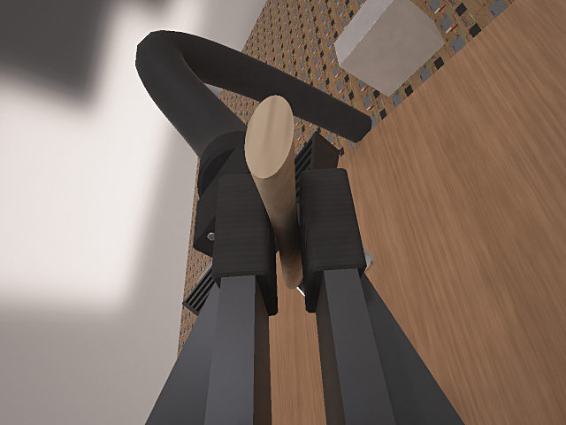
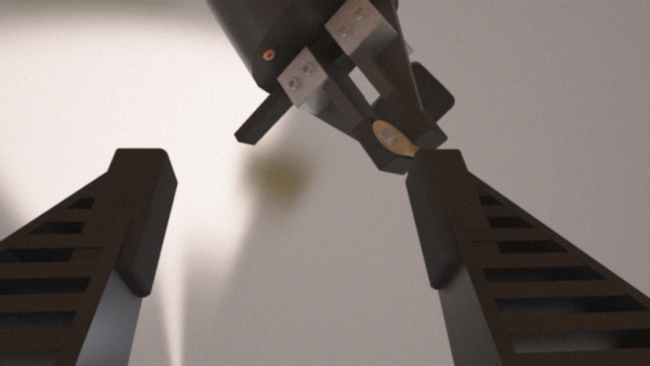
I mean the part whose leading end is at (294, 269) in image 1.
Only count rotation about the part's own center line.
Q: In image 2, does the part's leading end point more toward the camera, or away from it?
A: Toward
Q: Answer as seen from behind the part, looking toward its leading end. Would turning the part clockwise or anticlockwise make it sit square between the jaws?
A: Anticlockwise
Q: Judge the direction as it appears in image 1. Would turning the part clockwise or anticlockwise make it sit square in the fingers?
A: Anticlockwise
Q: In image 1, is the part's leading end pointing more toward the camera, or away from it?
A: Away
